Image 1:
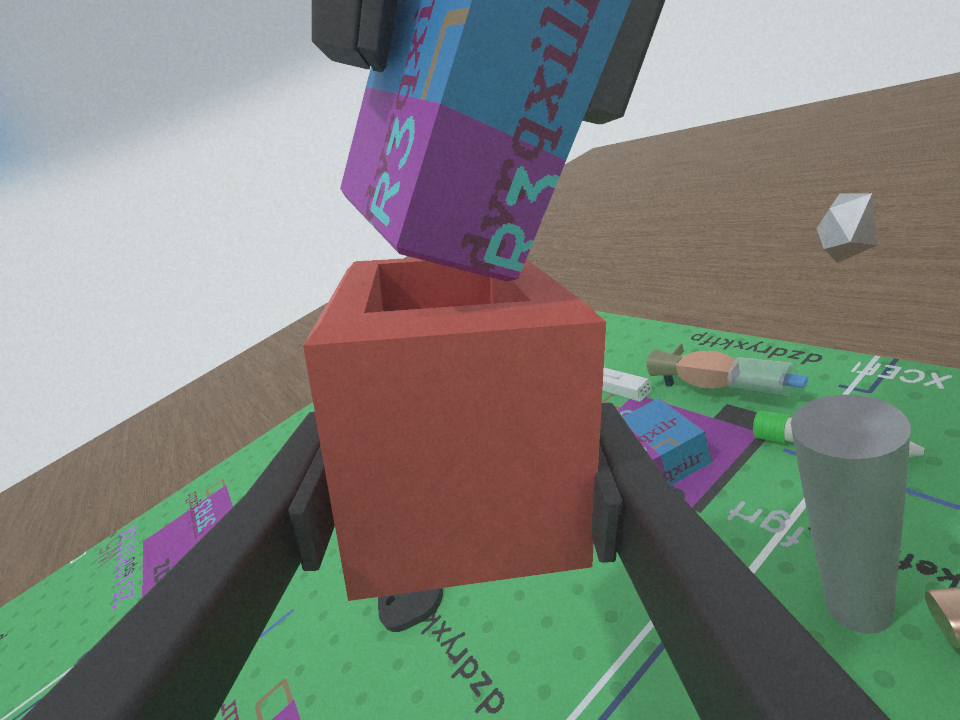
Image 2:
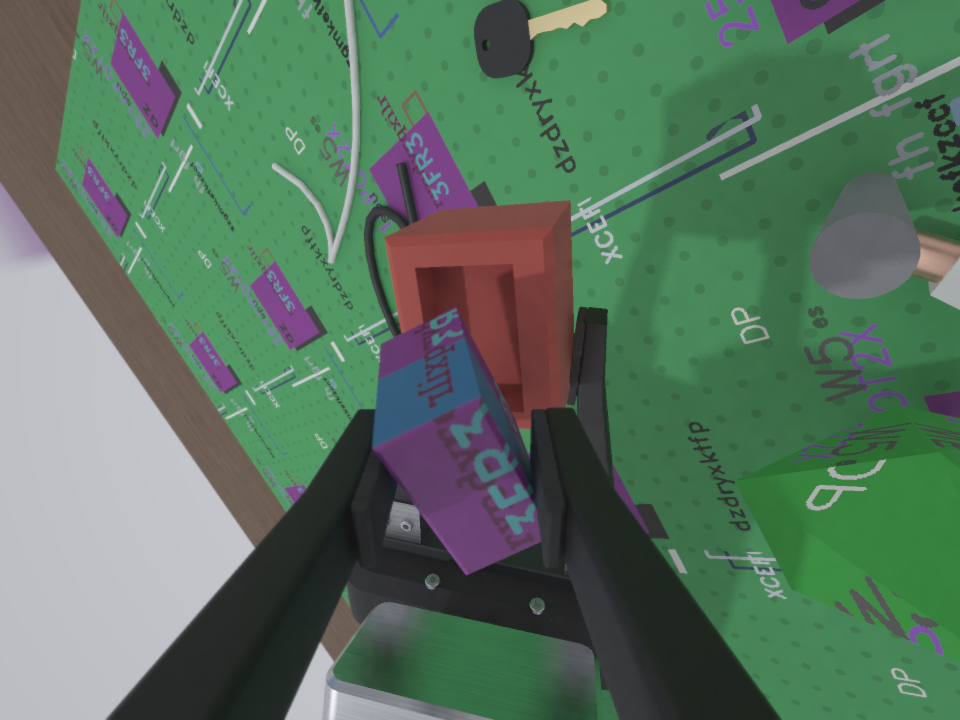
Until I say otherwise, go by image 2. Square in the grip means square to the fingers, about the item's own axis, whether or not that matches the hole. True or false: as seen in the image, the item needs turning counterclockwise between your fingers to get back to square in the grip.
False

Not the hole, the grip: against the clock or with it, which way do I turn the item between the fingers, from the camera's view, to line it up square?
with

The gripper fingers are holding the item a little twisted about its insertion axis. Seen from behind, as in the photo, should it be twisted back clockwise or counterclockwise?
Clockwise

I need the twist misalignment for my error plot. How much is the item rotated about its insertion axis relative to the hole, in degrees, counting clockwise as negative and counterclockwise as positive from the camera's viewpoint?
19°

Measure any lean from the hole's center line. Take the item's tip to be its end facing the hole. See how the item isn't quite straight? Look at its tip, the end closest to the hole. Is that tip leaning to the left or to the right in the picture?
Left

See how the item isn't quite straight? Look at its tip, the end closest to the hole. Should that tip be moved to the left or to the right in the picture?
Right

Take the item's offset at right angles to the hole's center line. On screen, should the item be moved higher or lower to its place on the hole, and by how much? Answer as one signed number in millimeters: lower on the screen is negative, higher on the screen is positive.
+5.7 mm

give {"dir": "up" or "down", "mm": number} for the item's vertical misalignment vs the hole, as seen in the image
{"dir": "down", "mm": 5.7}

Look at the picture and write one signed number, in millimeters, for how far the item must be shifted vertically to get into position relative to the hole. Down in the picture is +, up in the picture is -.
-5.7 mm

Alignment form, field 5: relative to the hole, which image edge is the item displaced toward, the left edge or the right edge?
Left edge

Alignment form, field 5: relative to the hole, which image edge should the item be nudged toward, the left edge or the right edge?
Right edge

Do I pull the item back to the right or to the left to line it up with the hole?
right
